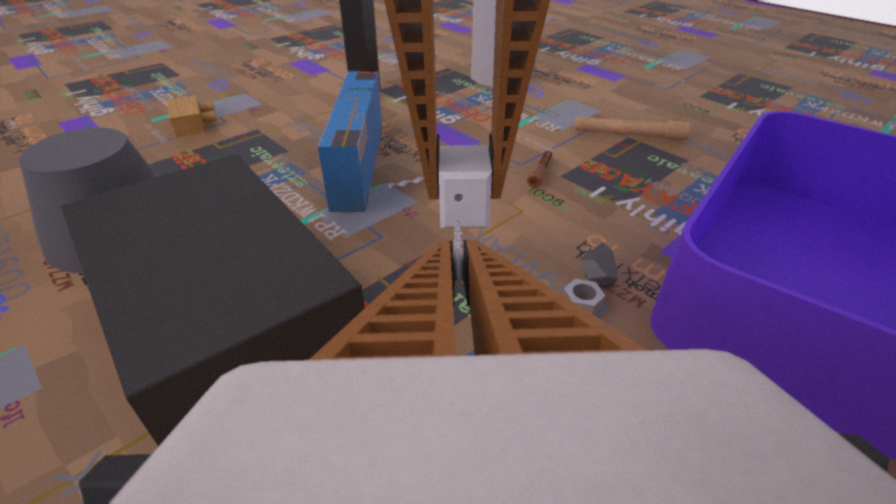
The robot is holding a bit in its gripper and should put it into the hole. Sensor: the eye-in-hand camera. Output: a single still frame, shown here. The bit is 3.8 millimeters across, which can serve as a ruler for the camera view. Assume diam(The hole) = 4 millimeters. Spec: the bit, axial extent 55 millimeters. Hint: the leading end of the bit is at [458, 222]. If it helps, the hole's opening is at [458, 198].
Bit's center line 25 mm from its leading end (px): [458, 246]
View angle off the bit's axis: 21°
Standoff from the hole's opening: 4 mm
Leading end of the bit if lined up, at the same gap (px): [458, 202]
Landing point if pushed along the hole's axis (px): [458, 217]
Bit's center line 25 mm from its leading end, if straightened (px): [459, 257]

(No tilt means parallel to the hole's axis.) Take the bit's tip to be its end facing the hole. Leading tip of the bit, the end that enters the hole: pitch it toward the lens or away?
Toward the lens

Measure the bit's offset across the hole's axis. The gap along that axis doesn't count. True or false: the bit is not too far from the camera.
False
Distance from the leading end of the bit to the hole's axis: 10 mm
